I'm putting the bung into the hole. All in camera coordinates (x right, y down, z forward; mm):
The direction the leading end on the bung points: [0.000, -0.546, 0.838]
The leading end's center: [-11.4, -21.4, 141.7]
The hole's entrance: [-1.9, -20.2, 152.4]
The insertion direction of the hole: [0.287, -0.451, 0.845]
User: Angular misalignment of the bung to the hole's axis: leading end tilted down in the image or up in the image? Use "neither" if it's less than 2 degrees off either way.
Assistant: up

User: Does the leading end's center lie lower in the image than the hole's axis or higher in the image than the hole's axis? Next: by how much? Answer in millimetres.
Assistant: 6.1 mm higher

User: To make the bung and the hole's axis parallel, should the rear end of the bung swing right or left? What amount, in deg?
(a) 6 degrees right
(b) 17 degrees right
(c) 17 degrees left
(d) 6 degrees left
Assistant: c

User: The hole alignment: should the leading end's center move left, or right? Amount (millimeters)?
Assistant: 6.6 mm right
